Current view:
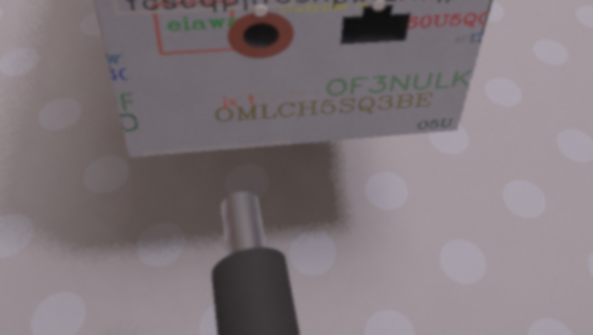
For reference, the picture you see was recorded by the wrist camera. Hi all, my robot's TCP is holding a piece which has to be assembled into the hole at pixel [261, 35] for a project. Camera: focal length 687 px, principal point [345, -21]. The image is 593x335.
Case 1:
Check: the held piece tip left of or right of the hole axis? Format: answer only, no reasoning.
left
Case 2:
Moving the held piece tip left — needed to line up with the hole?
no
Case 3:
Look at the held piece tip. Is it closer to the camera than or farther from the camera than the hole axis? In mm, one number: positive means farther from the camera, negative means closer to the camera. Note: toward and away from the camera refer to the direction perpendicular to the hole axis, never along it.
9
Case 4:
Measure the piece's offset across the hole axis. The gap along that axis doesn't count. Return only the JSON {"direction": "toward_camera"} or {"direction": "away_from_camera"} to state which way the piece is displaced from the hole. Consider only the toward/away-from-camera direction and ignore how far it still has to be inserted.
{"direction": "away_from_camera"}
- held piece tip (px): [239, 198]
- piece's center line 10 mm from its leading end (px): [248, 261]
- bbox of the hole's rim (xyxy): [242, 22, 279, 48]
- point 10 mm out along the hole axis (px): [264, 80]
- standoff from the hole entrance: 25 mm
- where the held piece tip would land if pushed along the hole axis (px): [234, 73]
